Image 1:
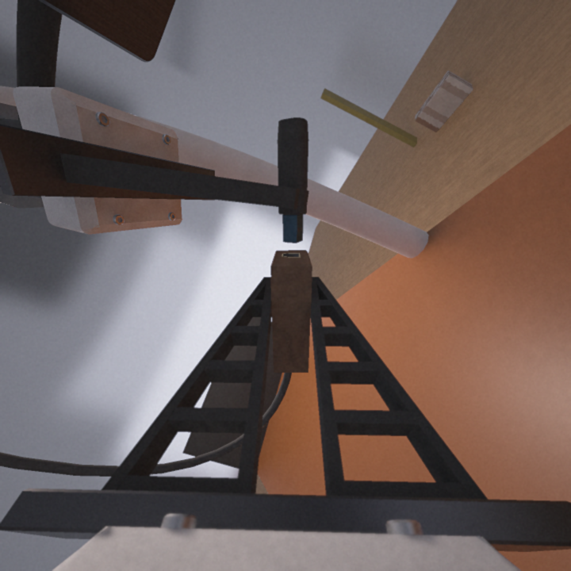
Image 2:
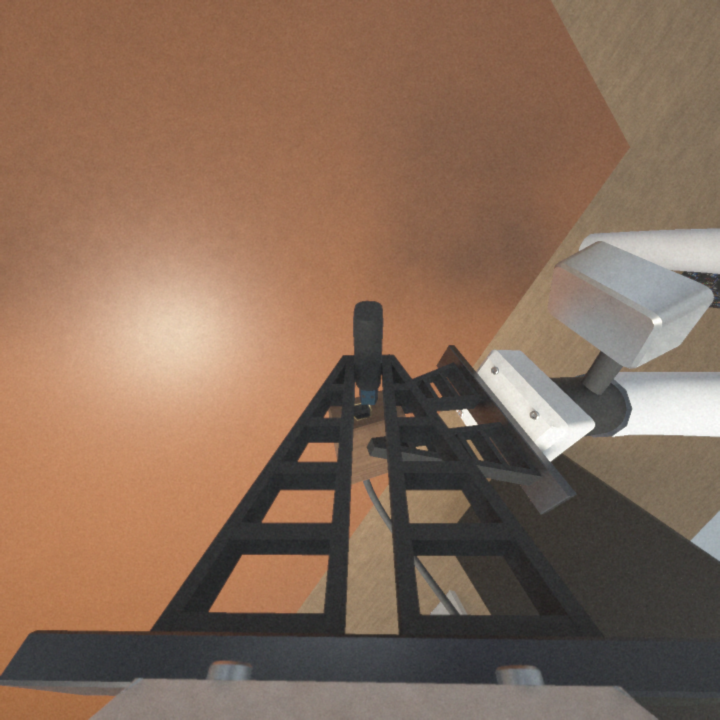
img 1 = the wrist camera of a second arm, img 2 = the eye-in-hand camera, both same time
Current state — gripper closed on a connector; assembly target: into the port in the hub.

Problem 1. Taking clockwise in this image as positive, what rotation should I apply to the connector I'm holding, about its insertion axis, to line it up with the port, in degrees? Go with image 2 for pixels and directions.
-22.8°
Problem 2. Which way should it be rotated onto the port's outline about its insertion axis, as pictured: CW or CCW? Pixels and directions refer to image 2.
CCW
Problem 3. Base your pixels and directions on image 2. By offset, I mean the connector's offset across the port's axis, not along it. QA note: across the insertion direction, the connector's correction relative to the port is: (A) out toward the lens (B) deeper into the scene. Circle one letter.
A
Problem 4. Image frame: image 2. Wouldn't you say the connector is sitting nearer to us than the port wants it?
No
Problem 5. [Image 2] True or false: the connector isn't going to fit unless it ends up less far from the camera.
True
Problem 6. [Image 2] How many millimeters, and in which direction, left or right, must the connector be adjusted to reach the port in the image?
3.4 mm, left
